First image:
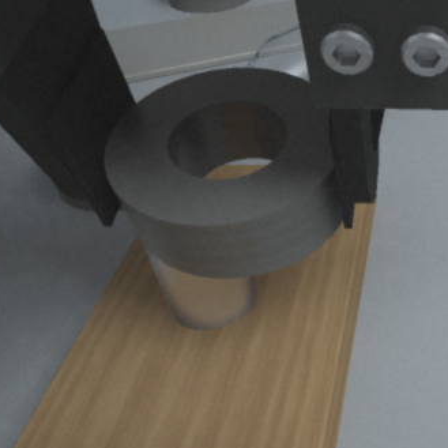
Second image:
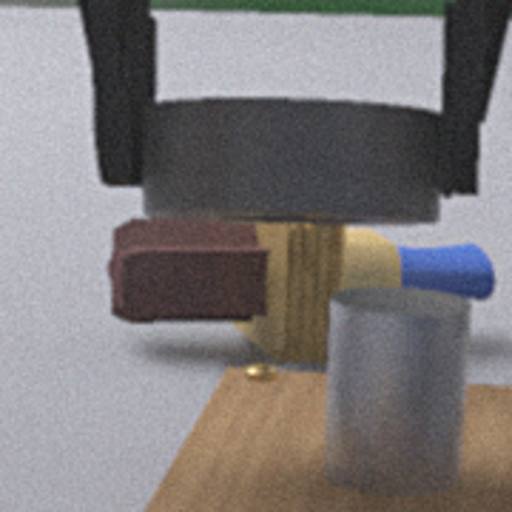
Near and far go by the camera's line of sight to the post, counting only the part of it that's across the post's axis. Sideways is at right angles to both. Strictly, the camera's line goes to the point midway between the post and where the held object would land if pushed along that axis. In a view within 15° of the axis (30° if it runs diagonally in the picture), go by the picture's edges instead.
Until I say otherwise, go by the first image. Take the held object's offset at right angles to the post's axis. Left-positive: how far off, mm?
-10.0 mm
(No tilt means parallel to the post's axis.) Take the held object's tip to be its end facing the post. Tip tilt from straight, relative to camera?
11° away from the camera.
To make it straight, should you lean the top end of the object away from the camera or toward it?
away
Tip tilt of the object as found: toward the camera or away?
As found, the tip is tilted 11° away from the camera.
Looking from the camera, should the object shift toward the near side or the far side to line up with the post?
Far side
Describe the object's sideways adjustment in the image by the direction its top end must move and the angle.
Right, 3°
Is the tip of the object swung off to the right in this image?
Yes.
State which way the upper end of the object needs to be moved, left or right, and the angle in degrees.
Right, 3 degrees
